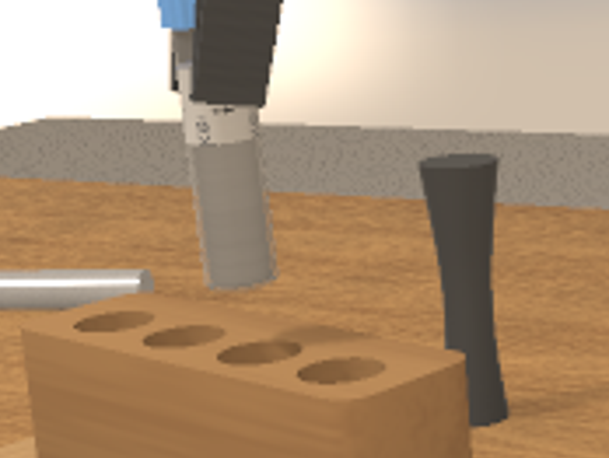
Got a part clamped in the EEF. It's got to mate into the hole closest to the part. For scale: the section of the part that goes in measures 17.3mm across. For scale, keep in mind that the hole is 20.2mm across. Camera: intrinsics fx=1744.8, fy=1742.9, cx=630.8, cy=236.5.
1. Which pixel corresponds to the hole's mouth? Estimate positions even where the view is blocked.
(259, 352)
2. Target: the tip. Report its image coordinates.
(242, 283)
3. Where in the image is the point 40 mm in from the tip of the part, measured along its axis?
(221, 119)
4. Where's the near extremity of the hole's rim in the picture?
(260, 364)
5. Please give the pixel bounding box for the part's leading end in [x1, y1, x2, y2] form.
[209, 274, 275, 292]
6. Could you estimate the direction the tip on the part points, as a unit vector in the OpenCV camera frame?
[0.07, 0.97, 0.25]
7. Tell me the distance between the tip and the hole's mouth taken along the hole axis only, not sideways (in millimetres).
15 mm
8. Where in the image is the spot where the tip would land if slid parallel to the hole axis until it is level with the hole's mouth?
(248, 343)
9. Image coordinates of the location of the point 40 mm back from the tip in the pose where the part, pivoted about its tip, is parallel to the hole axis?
(225, 118)
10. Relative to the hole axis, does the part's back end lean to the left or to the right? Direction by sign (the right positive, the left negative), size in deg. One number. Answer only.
-1
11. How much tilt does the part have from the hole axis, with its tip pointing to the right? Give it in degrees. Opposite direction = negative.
1
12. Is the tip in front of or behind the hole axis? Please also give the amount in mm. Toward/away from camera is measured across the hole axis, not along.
Unclear from this view: somewhere between 1 mm in front and 12 mm behind. I'd look again from closer, or from another side.
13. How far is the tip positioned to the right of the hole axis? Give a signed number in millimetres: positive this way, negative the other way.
-2
